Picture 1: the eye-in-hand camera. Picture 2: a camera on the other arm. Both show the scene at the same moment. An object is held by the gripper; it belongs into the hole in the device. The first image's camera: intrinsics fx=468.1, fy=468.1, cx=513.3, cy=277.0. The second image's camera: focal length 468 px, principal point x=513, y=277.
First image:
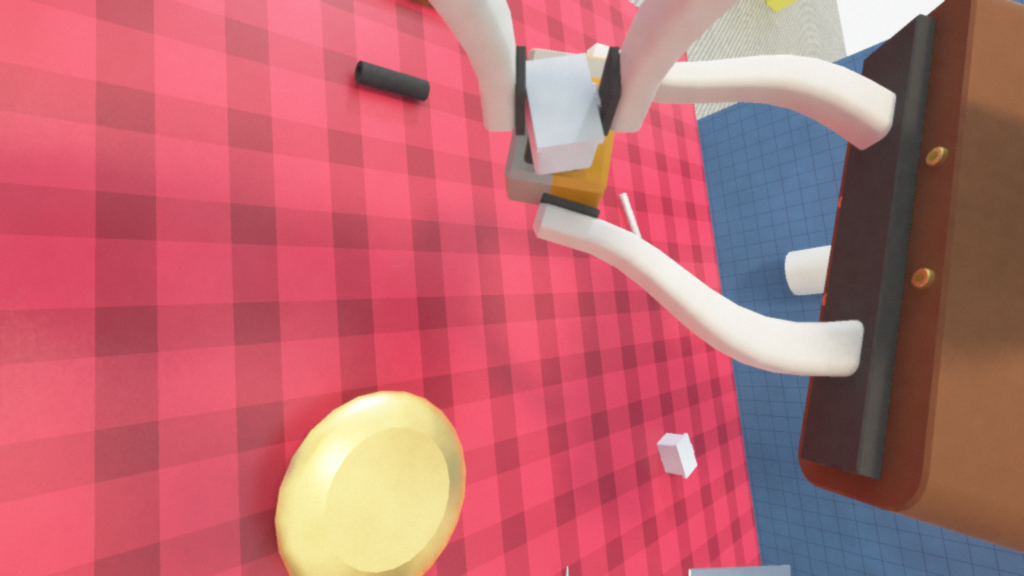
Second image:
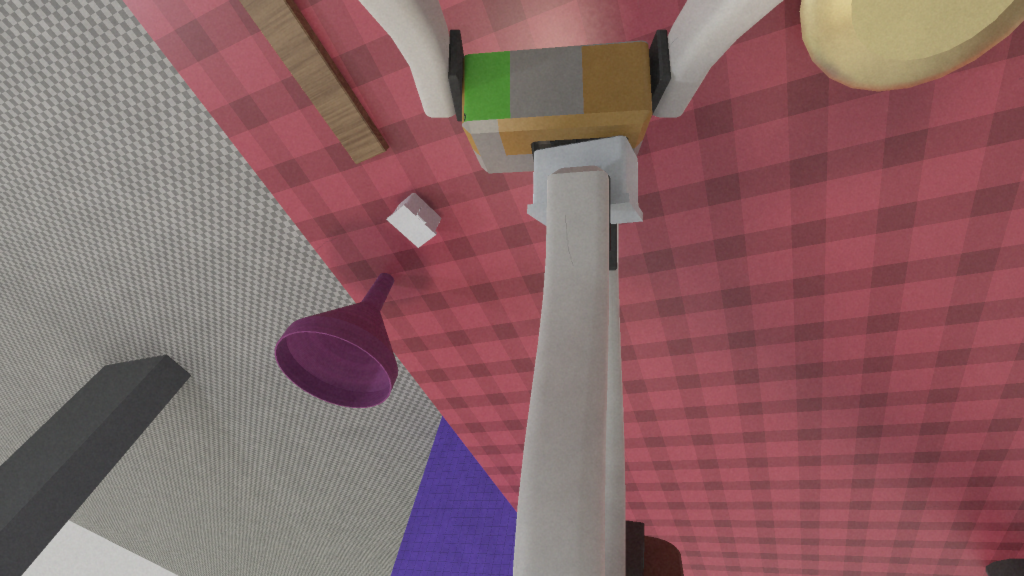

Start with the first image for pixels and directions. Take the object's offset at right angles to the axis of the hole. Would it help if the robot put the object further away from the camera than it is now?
Yes
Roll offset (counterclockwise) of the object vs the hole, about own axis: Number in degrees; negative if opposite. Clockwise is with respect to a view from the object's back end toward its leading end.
19.2
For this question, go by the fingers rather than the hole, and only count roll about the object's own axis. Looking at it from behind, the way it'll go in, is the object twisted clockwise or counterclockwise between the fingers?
counterclockwise
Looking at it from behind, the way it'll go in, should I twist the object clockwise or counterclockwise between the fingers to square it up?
clockwise
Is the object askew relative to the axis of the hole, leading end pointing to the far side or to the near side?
near side
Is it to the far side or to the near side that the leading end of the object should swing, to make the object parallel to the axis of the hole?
far side
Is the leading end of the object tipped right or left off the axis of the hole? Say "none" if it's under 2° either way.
none
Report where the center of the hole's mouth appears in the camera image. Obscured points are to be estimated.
x=558, y=129
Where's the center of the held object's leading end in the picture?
x=556, y=135
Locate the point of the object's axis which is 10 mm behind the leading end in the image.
x=560, y=111
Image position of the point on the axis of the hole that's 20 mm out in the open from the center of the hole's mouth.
x=564, y=81
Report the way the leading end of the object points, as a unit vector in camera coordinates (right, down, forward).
[0.01, 0.25, 0.97]
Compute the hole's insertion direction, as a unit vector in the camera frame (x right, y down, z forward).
[0.02, 0.22, 0.98]
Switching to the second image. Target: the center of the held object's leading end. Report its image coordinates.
x=586, y=154
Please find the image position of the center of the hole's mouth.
x=578, y=152
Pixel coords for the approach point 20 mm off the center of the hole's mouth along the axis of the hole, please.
x=580, y=237
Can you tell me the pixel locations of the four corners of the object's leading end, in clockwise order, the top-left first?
x=532, y=149, x=625, y=133, x=638, y=159, x=554, y=172
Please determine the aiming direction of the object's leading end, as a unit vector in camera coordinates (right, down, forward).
[0.03, -0.99, 0.15]
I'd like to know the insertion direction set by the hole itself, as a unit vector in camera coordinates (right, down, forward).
[-0.01, -0.99, 0.15]
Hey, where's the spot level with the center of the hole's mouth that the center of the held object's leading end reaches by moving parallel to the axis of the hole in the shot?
x=586, y=152
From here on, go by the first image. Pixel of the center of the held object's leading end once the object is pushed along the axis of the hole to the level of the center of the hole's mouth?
x=556, y=136
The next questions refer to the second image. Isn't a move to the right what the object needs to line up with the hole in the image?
No
